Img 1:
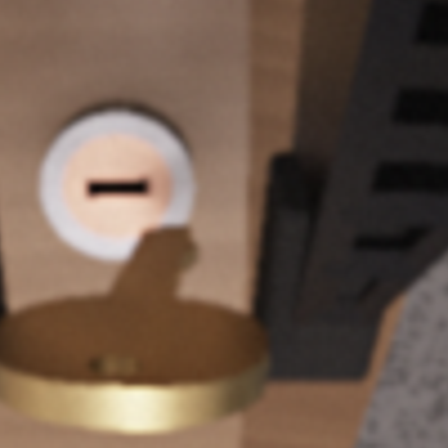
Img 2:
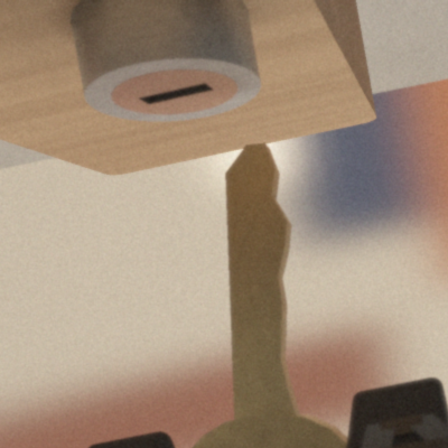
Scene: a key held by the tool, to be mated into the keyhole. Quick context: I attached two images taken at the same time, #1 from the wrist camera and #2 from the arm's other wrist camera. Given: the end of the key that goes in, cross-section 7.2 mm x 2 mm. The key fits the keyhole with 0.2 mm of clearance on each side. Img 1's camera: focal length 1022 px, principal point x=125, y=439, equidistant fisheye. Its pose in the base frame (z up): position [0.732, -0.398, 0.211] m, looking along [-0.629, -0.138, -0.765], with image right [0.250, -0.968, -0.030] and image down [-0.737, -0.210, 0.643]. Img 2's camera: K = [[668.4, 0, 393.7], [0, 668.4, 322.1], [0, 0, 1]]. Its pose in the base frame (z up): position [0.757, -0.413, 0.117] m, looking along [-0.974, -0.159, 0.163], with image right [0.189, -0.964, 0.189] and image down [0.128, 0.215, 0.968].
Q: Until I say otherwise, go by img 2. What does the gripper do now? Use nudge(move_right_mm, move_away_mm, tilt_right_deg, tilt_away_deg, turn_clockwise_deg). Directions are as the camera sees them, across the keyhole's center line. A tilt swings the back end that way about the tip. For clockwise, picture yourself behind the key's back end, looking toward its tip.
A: nudge(-7.7, -1.0, 8, 4, -1)
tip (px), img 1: x=176, y=232
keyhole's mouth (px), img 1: x=117, y=188
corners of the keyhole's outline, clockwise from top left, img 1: x=84, y=178, x=149, y=177, x=149, y=197, x=85, y=198
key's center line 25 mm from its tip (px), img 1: x=151, y=294
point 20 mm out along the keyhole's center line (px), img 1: x=109, y=247
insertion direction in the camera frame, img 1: [0.03, -0.52, 0.85]
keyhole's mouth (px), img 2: x=176, y=93
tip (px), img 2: x=258, y=146
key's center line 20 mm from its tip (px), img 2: x=265, y=324
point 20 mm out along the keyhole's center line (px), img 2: x=209, y=275
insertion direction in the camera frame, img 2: [-0.17, -0.98, -0.02]
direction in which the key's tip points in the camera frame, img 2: [-0.06, -0.99, 0.08]
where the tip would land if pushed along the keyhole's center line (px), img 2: x=248, y=89
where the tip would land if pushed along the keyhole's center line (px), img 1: x=176, y=213
